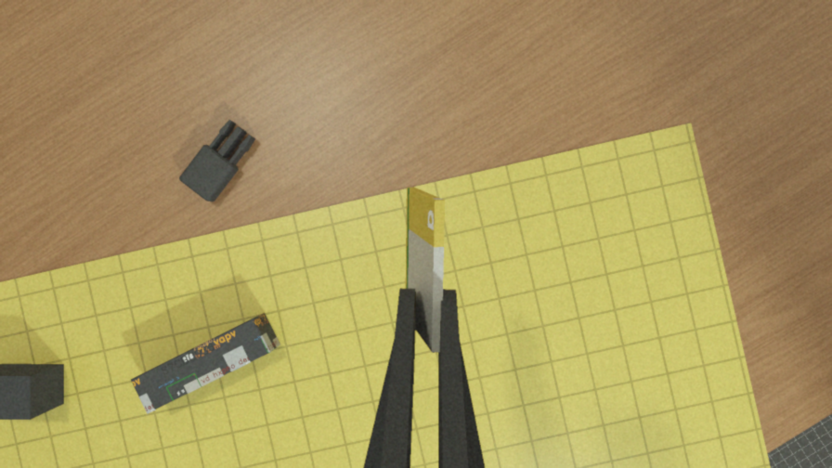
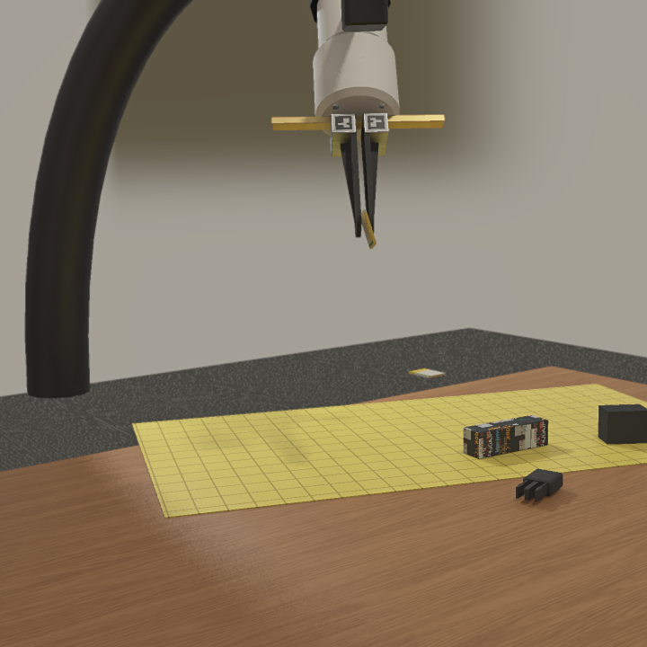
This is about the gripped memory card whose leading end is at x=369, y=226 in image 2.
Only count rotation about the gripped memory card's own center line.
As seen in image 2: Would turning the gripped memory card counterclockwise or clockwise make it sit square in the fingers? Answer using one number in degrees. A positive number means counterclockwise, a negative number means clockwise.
-15.8

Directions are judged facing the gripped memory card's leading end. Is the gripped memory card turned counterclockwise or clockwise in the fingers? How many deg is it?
Counterclockwise, 15.8°

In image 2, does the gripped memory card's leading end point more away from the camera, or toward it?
Toward
